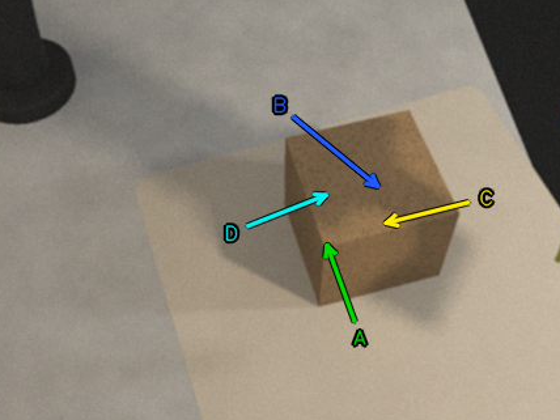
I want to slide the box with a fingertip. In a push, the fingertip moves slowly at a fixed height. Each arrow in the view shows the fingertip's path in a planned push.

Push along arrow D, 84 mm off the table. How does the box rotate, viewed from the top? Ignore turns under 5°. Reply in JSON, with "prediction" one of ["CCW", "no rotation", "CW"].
{"prediction": "no rotation"}

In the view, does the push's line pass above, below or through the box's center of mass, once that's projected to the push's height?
Through it

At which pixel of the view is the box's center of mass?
(364, 208)

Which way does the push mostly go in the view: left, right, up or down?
right
